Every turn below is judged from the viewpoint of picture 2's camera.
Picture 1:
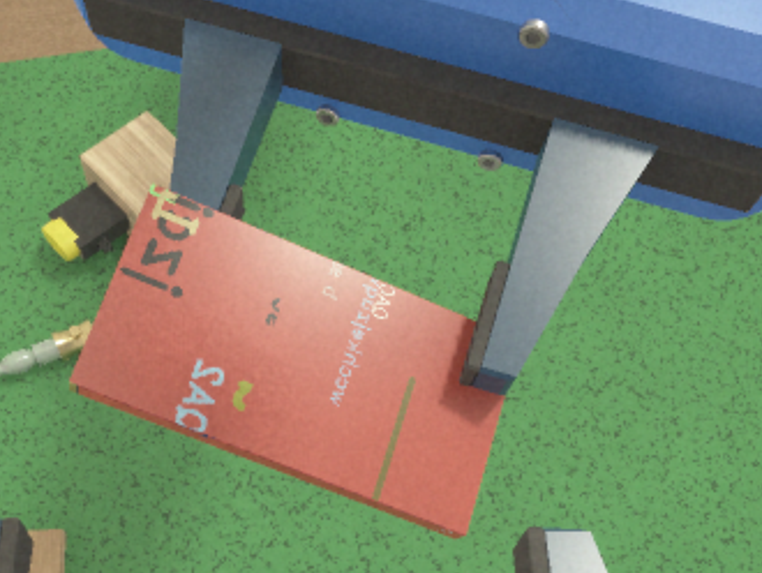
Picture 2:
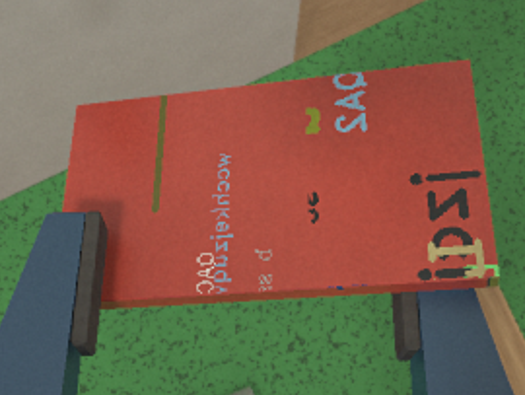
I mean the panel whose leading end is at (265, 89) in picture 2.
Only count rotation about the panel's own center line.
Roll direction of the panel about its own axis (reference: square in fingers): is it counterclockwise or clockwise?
Counterclockwise
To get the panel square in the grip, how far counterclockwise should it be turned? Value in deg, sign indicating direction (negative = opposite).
-14
